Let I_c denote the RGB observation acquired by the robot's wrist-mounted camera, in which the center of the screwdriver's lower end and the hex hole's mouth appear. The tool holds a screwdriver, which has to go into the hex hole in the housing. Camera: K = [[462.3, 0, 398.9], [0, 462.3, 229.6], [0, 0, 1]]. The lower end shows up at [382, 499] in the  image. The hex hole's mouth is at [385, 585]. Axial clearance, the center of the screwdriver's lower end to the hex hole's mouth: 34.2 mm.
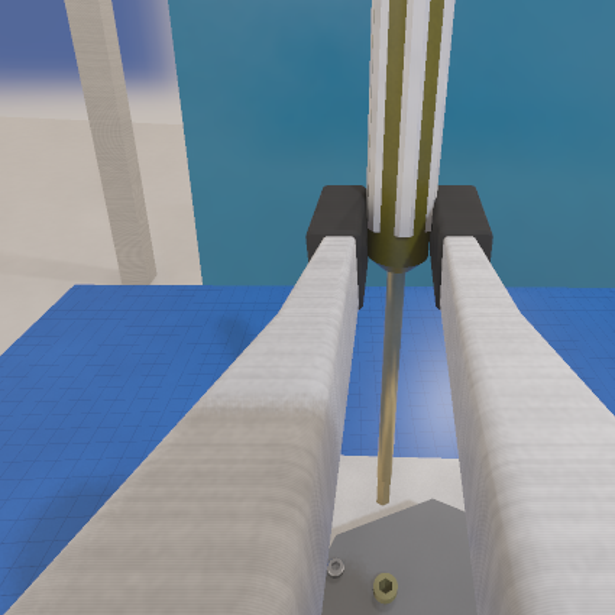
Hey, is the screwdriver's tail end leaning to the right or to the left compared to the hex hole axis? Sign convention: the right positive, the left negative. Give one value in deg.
-1
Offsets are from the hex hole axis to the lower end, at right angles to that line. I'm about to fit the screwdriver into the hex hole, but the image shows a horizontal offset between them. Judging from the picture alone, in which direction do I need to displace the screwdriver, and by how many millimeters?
Right, 3 mm.
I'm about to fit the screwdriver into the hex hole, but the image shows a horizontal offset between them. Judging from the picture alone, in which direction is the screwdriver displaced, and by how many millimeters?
Left, 3 mm.
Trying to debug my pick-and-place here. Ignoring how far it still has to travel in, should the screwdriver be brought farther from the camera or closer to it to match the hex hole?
Closer
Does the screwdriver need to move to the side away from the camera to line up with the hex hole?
No
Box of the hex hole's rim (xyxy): [379, 578, 391, 593]
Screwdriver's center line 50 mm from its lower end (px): [391, 358]
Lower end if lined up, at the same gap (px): [392, 511]
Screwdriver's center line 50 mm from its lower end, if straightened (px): [393, 358]
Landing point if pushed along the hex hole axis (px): [377, 573]
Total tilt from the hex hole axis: 1 degree
